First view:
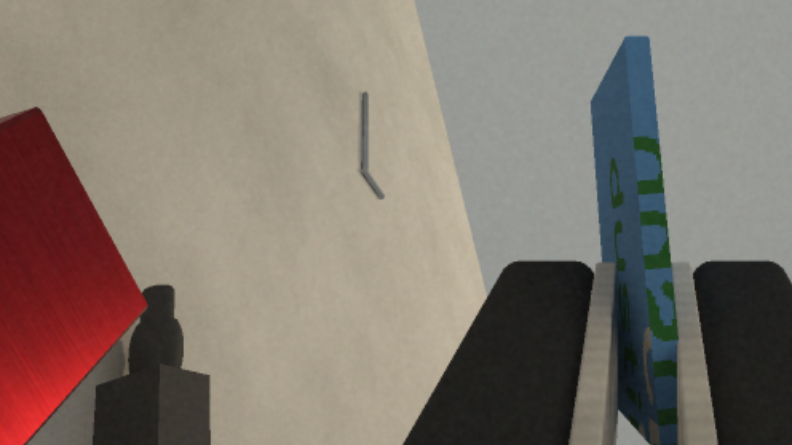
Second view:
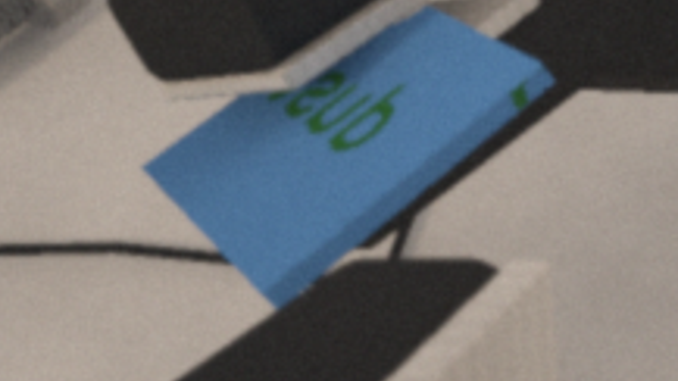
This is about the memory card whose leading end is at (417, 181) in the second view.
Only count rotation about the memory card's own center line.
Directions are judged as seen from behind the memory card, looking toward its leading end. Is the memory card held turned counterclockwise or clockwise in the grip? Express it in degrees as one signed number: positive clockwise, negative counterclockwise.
11
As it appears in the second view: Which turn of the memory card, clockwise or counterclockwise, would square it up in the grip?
clockwise
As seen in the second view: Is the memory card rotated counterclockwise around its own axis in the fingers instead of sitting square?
yes
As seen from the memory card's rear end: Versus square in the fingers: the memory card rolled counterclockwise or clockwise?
clockwise
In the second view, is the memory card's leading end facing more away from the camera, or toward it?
toward
